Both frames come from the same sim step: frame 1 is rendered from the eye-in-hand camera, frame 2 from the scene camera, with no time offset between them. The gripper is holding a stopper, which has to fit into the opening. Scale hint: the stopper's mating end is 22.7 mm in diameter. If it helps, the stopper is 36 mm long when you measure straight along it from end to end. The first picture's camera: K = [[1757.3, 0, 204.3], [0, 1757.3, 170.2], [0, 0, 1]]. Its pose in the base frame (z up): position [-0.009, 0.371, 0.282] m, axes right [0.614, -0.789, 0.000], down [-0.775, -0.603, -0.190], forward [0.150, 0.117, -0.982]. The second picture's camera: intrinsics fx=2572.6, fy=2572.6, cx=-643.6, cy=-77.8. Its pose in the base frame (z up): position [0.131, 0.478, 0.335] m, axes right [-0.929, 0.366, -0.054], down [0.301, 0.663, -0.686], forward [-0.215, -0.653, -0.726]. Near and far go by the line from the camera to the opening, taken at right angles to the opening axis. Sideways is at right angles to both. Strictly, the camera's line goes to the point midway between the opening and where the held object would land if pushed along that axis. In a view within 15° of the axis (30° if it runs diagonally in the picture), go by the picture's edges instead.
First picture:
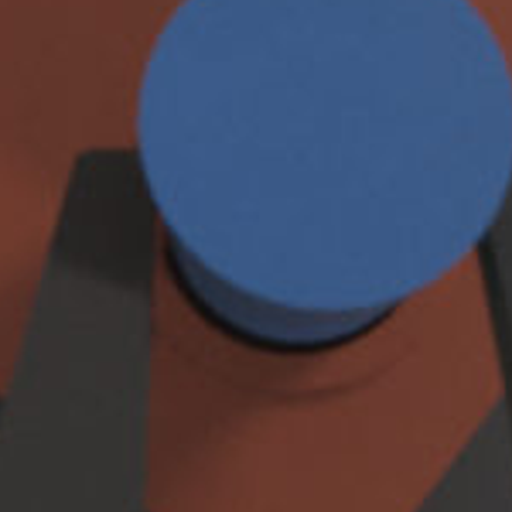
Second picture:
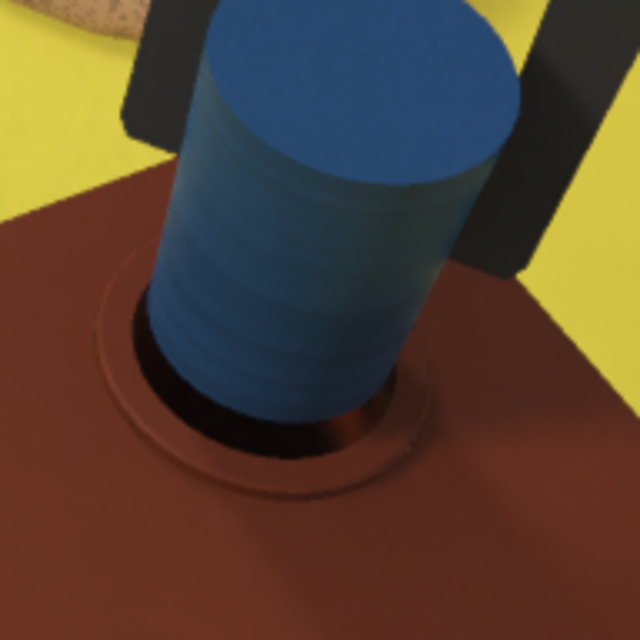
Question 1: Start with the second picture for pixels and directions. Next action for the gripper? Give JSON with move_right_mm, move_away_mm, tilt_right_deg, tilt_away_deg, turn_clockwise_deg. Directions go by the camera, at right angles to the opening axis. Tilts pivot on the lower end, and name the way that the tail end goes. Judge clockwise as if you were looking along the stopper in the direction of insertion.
{"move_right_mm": 0.2, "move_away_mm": -0.1, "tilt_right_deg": 0, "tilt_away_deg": 0, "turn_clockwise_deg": 0}
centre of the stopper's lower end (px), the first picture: [298, 212]
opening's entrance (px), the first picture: [293, 219]
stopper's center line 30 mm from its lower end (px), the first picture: [322, 138]
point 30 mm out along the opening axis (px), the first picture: [315, 149]
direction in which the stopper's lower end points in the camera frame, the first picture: [0.00, 0.19, 0.98]
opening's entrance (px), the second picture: [262, 349]
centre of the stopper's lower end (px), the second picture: [270, 320]
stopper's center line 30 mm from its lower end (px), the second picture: [345, 109]
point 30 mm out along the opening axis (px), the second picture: [335, 144]
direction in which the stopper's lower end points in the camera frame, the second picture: [0.05, 0.69, 0.72]
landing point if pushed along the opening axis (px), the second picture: [261, 347]
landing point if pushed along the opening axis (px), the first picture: [296, 220]
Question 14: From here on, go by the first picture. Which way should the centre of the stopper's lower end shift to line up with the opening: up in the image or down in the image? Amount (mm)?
up, 0.1 mm
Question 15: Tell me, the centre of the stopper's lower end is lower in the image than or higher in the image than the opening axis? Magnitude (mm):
lower, 0.1 mm
